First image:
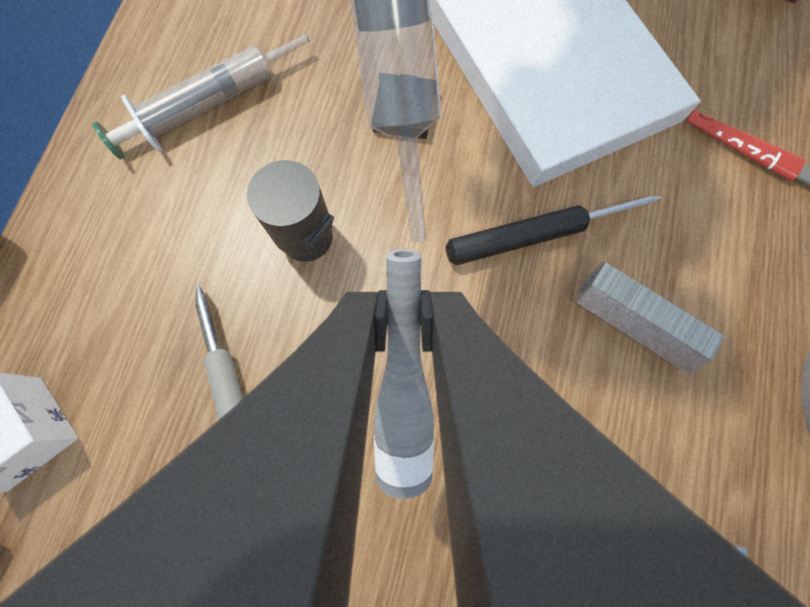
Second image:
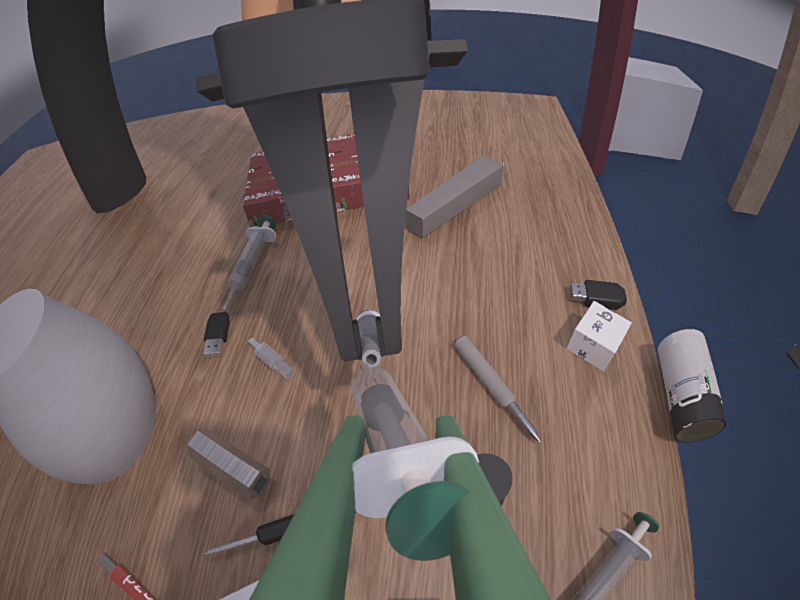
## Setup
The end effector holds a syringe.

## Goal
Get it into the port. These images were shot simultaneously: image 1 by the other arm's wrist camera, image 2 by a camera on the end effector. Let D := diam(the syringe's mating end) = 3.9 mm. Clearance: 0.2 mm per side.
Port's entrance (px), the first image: (403, 254)
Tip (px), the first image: (418, 239)
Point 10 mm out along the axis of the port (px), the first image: (403, 205)
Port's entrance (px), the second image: (371, 359)
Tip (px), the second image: (364, 366)
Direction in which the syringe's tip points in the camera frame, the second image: [-0.20, -0.13, 0.97]
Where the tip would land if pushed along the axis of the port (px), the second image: (364, 364)
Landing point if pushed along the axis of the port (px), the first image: (418, 251)
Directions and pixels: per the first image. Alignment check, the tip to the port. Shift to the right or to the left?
Left
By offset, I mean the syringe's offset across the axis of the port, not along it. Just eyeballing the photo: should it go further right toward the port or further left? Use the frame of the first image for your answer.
It should go further left.
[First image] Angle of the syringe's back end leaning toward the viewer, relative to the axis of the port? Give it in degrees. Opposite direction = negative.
1
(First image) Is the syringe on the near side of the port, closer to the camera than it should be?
No
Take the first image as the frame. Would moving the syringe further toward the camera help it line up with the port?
Yes
